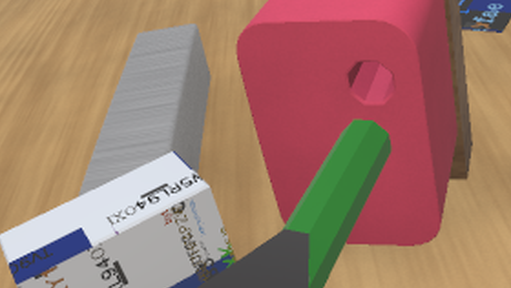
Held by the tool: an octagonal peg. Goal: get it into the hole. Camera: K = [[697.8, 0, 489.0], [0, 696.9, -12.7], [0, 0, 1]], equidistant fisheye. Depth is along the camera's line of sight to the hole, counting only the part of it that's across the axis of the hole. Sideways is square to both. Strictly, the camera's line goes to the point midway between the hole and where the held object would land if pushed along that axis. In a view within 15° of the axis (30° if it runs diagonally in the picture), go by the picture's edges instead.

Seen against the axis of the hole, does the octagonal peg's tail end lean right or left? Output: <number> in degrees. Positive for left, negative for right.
6

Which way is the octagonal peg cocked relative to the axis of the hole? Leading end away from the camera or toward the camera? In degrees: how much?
toward, 3 deg

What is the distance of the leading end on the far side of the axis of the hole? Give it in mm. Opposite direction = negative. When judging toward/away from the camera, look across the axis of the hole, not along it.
-1.9

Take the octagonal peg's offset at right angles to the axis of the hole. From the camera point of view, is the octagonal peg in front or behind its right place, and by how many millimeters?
In front, 1.9 mm

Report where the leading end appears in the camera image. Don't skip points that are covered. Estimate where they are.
(368, 138)

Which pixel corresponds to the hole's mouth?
(370, 82)

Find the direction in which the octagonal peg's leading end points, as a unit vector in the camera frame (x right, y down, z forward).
[0.17, -0.39, 0.90]

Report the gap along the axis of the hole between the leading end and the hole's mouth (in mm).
23.5 mm

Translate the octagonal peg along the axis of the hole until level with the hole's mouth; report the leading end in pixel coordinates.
(388, 83)

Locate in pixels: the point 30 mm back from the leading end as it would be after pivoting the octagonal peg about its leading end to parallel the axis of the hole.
(334, 232)

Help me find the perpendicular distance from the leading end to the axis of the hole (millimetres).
4.6 mm
